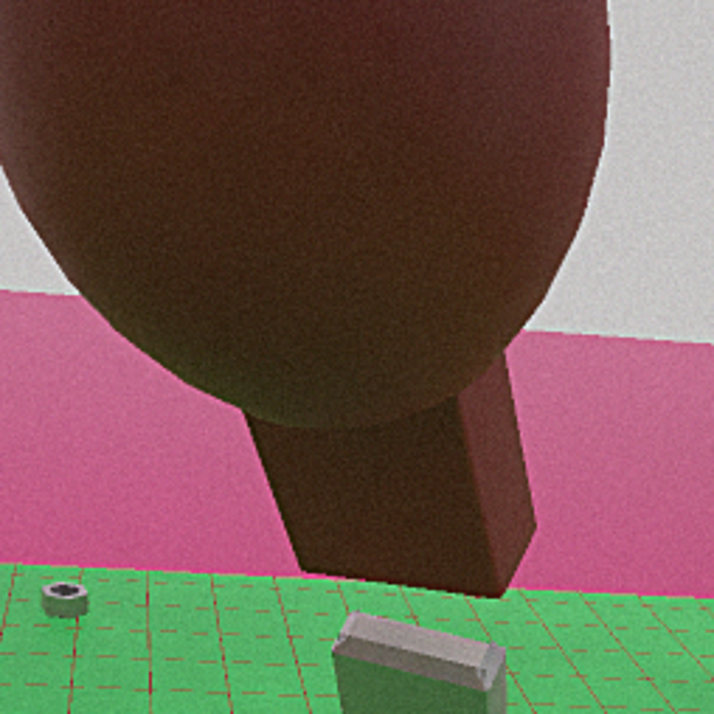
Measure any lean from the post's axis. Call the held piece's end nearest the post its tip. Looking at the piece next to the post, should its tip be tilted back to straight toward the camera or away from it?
Its tip should be tilted back away from the camera.

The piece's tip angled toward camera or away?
toward

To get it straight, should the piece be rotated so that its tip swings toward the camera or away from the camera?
Away from the camera

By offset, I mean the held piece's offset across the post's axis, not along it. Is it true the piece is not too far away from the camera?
No

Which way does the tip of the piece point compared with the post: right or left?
Right

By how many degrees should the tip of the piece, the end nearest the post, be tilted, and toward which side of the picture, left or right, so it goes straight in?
8° to the left

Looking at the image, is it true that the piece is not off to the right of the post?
No

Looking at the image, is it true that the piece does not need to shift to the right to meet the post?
Yes

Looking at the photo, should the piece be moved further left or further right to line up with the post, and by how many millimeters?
Further left, 1 mm

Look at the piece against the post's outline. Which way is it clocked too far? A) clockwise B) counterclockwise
A

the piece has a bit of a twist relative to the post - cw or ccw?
cw
